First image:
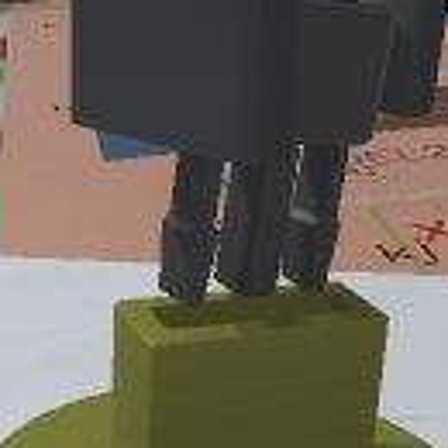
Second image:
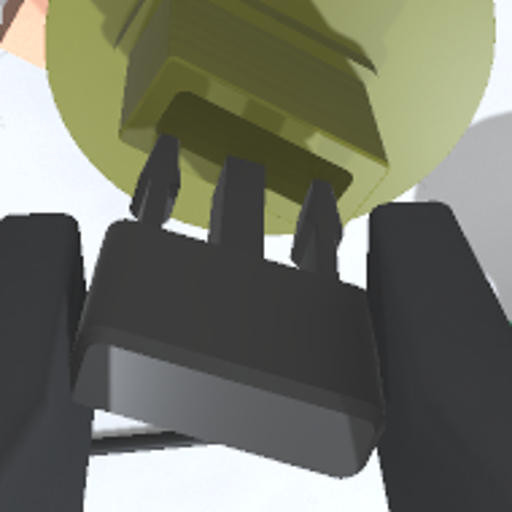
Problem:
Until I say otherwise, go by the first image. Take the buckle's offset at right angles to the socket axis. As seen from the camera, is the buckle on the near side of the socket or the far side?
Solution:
far
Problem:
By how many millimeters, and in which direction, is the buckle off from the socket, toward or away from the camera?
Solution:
3.1 mm away from the camera
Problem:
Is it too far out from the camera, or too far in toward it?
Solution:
Too far out from the camera, 3.1 mm.
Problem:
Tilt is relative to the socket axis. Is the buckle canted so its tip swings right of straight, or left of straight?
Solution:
Left
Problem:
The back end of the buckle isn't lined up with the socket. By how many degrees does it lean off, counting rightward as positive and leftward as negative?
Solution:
+4°
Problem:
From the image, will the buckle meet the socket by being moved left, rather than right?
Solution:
No
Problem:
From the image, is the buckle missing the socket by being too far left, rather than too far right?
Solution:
Yes
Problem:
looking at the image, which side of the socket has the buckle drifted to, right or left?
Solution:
left
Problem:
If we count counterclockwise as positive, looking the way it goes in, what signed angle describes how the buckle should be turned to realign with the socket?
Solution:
-14°
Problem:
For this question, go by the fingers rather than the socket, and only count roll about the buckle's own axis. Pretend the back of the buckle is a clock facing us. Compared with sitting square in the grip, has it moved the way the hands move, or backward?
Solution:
It has moved the way the hands move, 19°.
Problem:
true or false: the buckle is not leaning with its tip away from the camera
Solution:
true
